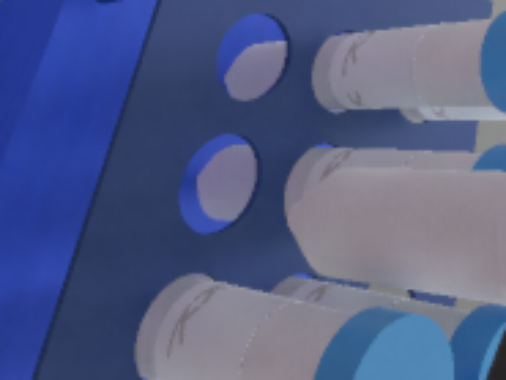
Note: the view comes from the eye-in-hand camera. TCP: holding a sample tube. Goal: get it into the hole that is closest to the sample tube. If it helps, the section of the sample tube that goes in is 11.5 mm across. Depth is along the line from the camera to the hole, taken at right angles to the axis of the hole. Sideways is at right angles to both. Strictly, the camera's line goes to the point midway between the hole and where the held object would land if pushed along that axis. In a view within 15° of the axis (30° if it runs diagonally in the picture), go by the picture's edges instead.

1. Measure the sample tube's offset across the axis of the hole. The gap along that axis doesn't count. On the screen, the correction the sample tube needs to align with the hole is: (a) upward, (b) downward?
(a) upward
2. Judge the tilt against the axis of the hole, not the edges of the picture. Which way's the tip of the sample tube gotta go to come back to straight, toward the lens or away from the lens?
Away
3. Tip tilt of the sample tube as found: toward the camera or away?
As found, the tip is tilted 2° toward the camera.
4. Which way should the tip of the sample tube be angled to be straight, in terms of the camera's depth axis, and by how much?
Away from the camera, 2°
